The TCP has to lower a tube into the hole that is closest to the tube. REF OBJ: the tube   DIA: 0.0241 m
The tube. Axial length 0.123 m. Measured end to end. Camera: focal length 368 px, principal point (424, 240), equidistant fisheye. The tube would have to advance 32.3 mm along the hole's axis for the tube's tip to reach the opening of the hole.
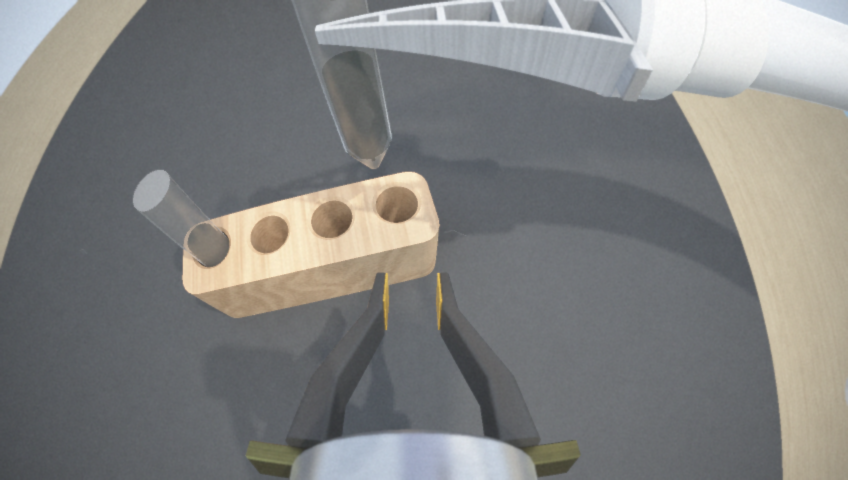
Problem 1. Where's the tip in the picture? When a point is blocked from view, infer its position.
(374, 164)
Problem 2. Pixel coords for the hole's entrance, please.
(396, 202)
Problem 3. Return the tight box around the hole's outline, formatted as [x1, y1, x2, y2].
[375, 184, 417, 221]
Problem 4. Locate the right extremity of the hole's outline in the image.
(417, 199)
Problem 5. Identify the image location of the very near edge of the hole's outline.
(399, 220)
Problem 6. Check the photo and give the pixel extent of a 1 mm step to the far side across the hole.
1.4
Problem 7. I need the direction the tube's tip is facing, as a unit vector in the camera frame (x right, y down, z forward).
[0.05, 0.39, 0.92]
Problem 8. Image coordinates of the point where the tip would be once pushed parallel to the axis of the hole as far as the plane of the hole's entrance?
(379, 196)
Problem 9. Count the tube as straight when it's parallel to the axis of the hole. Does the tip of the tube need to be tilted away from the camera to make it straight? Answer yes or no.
no
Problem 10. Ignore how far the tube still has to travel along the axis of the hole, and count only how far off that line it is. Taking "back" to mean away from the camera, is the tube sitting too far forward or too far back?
too far back
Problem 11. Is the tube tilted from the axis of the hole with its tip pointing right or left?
Right
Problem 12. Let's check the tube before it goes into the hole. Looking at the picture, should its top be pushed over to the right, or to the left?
Right
